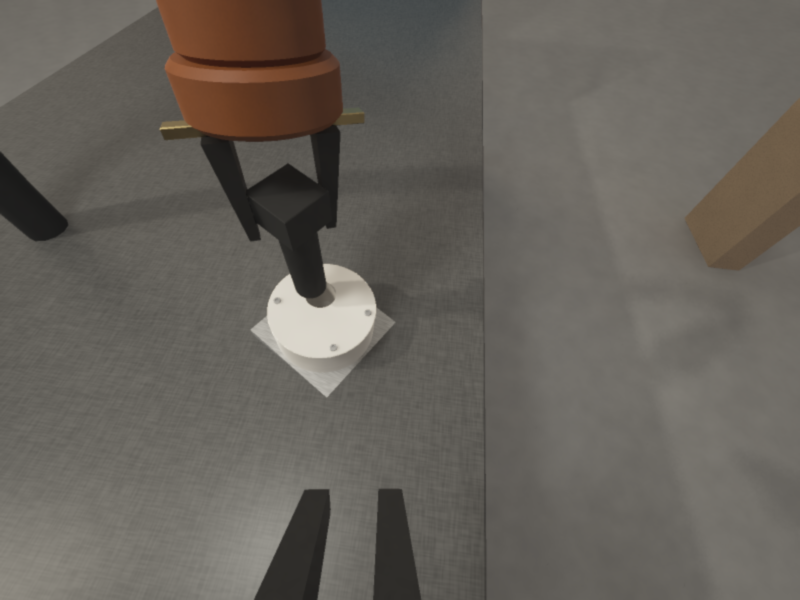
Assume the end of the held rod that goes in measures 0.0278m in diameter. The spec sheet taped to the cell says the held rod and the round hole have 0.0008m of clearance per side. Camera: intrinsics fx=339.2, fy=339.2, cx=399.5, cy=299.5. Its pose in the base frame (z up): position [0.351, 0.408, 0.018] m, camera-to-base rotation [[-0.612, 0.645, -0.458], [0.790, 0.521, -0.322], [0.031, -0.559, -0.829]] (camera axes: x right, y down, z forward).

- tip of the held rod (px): (310, 285)
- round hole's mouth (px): (320, 294)
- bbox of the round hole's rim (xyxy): [304, 281, 336, 307]
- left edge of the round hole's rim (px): (304, 296)
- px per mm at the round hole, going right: 1.1
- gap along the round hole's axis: 19.9 mm
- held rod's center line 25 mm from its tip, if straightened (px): (307, 269)
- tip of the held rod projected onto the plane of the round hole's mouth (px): (312, 296)

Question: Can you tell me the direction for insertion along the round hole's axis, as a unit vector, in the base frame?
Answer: [0.00, -0.13, -0.99]

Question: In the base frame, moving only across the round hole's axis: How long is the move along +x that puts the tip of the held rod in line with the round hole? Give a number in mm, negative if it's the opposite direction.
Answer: -6.2

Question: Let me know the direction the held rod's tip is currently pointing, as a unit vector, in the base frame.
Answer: [-0.04, -0.11, -0.99]

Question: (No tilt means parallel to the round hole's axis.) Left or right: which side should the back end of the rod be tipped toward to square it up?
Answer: Right
